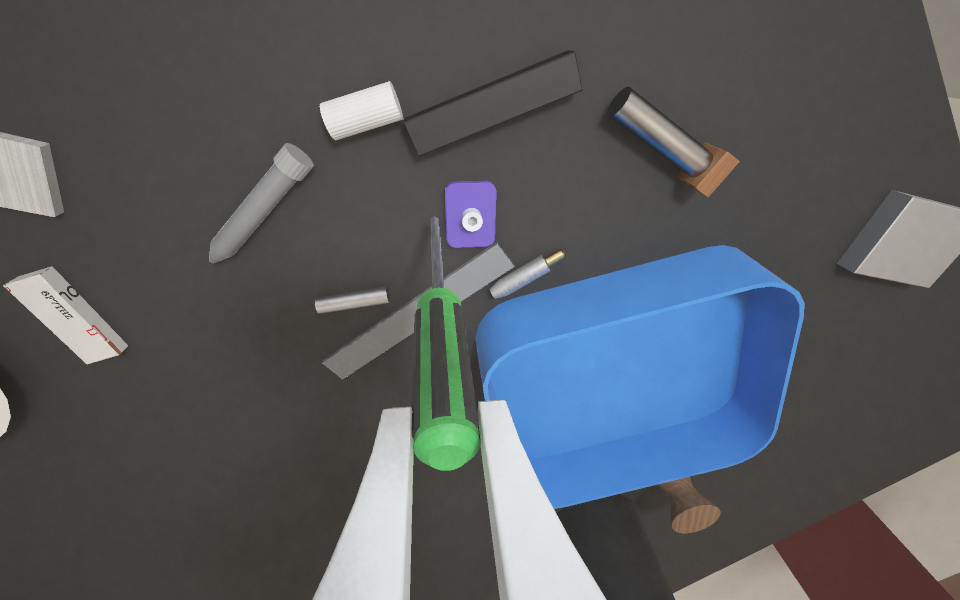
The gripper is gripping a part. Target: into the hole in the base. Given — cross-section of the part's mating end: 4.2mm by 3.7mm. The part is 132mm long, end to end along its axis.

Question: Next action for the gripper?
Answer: Shift the part 18.0 mm right and 6.9 mm away from the camera. Then push it straight in.
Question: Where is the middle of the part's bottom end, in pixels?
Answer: (434, 220)
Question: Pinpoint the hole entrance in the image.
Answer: (472, 221)
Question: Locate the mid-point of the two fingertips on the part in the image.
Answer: (445, 414)
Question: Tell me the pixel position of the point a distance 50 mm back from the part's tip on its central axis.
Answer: (437, 270)
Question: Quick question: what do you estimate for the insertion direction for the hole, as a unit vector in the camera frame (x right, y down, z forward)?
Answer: [-0.11, -0.54, 0.83]
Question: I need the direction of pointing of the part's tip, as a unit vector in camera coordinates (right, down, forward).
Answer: [-0.12, -0.54, 0.83]
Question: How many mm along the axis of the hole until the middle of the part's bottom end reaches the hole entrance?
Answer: 8.5 mm
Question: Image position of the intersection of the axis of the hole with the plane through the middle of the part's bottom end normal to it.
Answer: (474, 228)
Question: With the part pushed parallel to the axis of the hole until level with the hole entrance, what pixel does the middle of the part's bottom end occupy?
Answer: (434, 213)
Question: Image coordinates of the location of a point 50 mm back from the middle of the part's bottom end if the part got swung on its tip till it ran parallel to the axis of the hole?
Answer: (436, 271)
